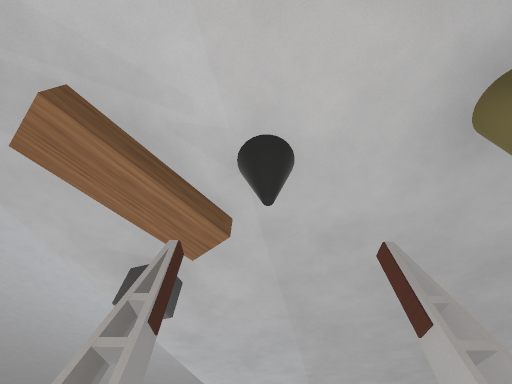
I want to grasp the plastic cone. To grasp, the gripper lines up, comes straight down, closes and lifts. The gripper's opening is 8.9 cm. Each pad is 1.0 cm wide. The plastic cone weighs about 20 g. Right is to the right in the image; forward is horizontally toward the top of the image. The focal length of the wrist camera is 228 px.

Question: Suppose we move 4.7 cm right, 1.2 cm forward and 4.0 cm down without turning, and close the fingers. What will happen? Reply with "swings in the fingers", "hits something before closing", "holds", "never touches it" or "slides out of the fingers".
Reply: hits something before closing
